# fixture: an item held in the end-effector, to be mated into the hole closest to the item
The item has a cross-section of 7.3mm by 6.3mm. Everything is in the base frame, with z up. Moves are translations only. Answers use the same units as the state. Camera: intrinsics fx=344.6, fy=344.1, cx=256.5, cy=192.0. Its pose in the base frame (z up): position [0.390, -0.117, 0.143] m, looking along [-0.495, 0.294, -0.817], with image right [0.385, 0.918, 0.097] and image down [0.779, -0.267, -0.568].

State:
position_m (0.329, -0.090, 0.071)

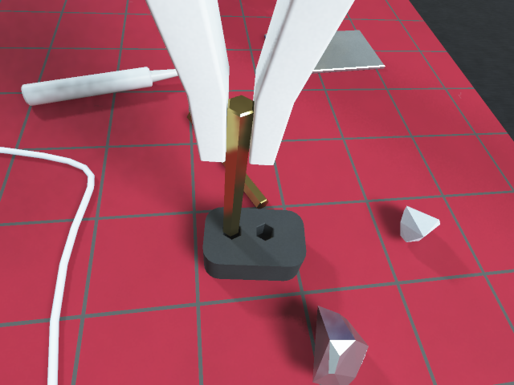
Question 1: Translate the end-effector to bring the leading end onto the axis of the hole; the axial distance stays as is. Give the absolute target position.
(0.330, -0.090, 0.071)
